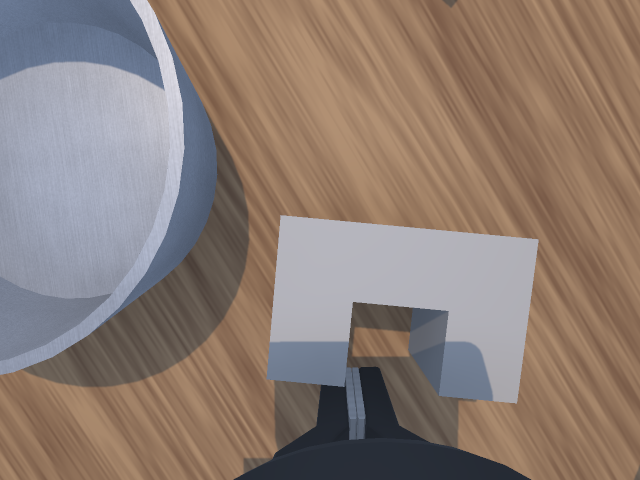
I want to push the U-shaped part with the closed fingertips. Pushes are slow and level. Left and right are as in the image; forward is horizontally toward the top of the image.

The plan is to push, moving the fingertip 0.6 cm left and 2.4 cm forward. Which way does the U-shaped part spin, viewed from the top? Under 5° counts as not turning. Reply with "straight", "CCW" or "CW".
CW
